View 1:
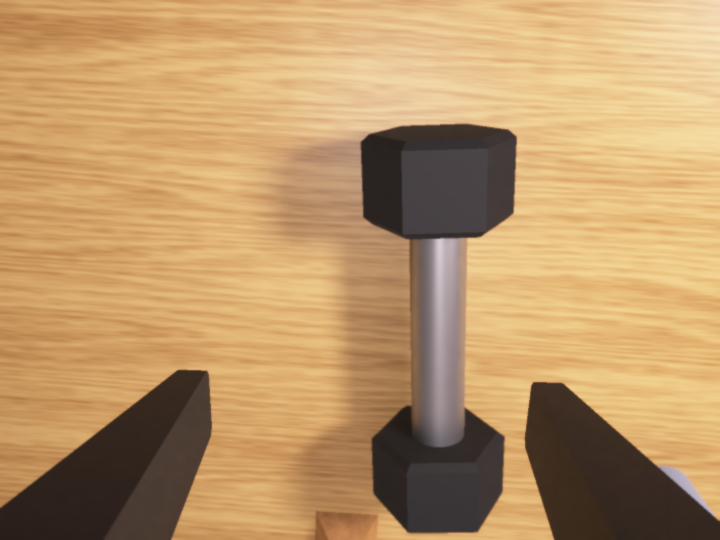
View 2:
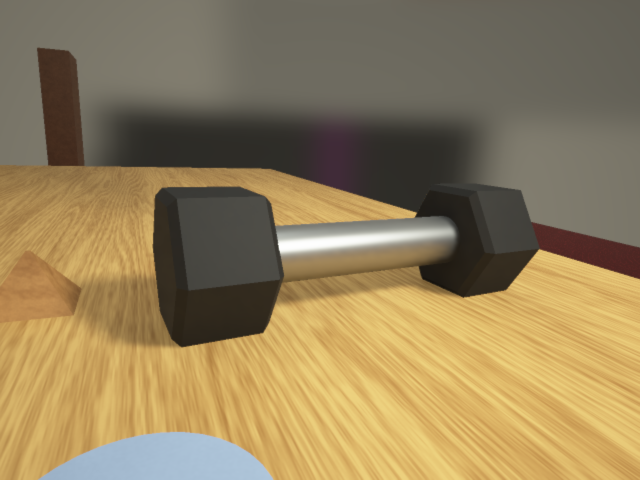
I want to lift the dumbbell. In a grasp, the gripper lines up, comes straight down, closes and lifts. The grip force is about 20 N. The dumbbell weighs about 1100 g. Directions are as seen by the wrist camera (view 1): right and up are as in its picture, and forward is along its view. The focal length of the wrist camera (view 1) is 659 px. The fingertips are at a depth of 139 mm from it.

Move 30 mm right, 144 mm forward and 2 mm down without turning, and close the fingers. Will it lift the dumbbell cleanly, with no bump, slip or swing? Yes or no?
No

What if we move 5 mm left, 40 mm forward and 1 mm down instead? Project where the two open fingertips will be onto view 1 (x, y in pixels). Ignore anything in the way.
(225, 376) and (472, 384)

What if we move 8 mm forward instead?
(219, 393) and (518, 403)

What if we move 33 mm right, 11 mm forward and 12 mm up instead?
(363, 337) and (659, 346)

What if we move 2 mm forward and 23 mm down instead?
(212, 508) and (525, 520)

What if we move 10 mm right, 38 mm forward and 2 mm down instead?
(278, 380) and (527, 389)

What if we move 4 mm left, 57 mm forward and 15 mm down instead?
(242, 412) and (466, 420)
